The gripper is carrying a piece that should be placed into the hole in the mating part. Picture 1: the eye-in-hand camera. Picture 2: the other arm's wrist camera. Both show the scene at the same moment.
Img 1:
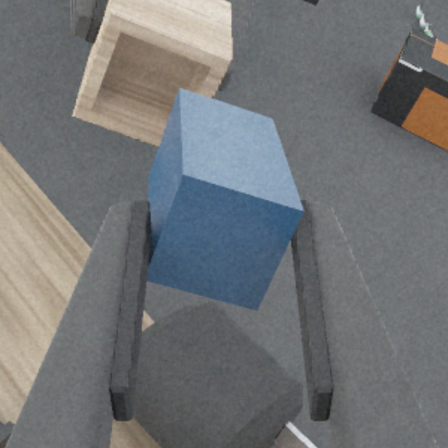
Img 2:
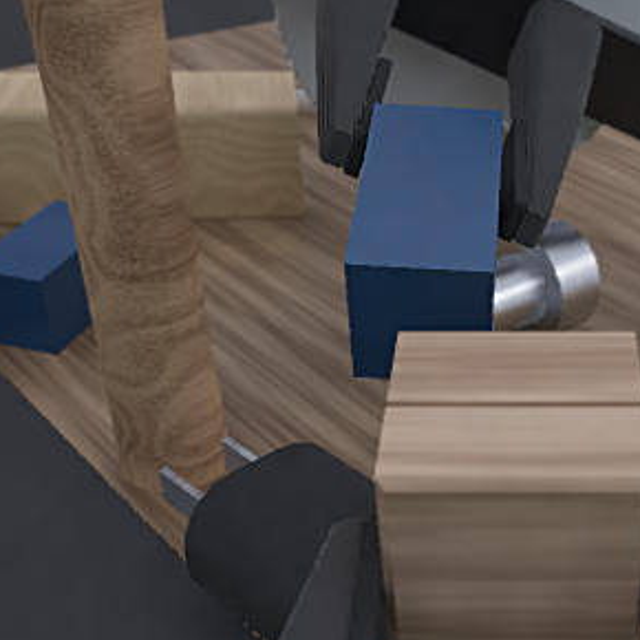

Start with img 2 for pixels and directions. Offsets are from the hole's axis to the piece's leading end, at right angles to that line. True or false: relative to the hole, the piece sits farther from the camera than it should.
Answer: False
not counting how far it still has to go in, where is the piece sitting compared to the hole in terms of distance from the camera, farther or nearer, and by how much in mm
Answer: nearer, 2 mm
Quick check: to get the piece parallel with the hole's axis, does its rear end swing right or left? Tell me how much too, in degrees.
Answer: 0°
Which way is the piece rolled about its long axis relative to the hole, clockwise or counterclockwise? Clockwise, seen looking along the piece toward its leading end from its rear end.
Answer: counterclockwise
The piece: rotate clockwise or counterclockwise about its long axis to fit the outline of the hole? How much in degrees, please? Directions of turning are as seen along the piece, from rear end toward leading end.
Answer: 3° clockwise
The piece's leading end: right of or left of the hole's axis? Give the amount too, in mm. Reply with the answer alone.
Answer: 12 mm left
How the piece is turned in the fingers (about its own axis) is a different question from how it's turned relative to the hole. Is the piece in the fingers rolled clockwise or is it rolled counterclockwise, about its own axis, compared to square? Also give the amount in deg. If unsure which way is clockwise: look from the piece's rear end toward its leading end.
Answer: 20° clockwise
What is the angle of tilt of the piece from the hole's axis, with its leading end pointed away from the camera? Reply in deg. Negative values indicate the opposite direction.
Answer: +11
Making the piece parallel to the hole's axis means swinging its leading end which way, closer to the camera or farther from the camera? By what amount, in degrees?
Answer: 11° closer
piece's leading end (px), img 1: (209, 147)
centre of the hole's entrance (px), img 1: (149, 89)
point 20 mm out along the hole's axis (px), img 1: (142, 145)
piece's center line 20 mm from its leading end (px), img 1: (216, 196)
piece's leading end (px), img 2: (420, 327)
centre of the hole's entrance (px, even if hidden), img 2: (516, 429)
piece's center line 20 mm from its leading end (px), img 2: (431, 229)
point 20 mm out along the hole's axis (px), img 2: (516, 340)
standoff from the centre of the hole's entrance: 18 mm
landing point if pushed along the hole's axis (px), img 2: (409, 405)
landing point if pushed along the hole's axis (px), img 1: (210, 97)
